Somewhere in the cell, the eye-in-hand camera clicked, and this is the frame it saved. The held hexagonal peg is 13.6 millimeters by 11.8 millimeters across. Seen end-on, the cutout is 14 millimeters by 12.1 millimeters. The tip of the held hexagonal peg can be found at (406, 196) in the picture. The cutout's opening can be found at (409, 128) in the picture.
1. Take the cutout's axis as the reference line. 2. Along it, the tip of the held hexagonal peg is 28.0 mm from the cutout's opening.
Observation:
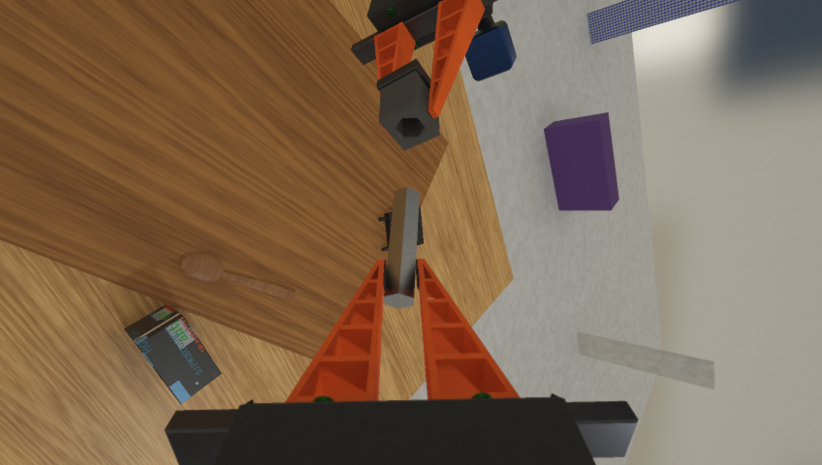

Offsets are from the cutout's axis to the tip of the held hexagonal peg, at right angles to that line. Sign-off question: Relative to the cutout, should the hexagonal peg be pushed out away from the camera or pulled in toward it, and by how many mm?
In toward the camera, 16.3 mm

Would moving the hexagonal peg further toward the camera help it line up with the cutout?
Yes
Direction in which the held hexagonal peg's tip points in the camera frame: [0.06, -0.81, 0.59]
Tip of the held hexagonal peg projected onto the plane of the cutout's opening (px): (407, 152)
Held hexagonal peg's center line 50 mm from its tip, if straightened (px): (406, 295)

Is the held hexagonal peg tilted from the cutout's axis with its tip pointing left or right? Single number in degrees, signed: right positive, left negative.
3.1

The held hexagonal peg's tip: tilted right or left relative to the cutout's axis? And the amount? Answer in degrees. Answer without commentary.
Right, 3.1°
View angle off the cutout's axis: 43.7°

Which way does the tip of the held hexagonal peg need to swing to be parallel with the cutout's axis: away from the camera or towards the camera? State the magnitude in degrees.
Towards, 5.0°
